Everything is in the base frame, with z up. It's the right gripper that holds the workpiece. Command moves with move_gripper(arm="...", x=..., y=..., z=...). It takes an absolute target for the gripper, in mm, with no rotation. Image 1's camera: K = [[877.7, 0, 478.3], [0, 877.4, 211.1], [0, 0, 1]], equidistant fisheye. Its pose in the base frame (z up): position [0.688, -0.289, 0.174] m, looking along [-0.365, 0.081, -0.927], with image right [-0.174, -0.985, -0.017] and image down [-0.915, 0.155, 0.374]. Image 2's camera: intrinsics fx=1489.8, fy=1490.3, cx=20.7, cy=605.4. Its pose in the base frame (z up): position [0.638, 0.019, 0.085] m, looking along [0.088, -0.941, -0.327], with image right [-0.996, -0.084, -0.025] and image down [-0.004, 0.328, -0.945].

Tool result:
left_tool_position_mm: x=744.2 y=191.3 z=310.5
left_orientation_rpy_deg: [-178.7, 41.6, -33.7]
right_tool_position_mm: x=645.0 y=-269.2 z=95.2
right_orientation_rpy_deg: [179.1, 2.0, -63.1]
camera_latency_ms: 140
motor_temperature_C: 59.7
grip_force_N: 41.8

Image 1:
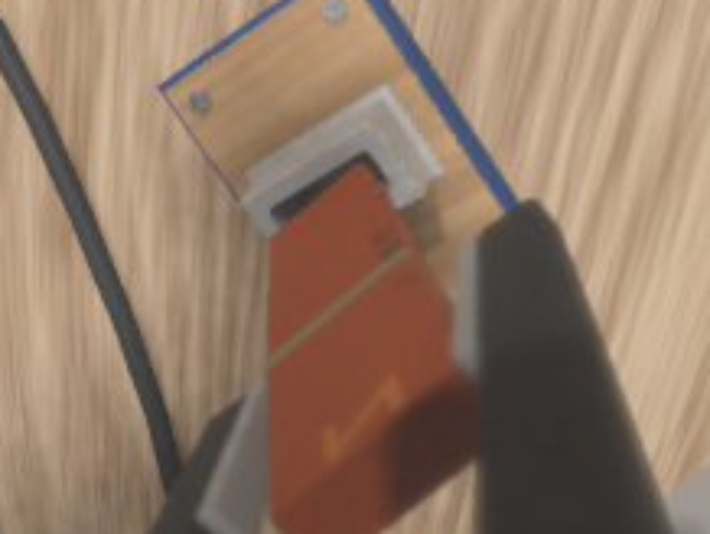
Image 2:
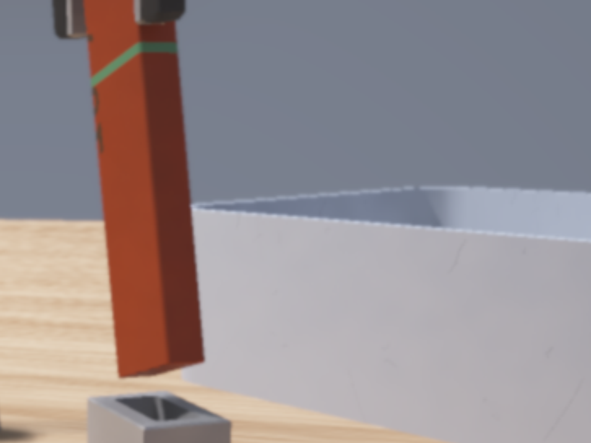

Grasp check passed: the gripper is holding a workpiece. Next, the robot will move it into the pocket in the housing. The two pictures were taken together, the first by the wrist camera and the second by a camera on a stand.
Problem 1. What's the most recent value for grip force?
41.8 N

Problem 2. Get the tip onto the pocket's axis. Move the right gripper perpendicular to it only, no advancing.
move_gripper(arm="right", x=645.7, y=-268.4, z=95.2)

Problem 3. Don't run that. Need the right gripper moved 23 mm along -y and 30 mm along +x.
move_gripper(arm="right", x=675.0, y=-292.2, z=95.2)
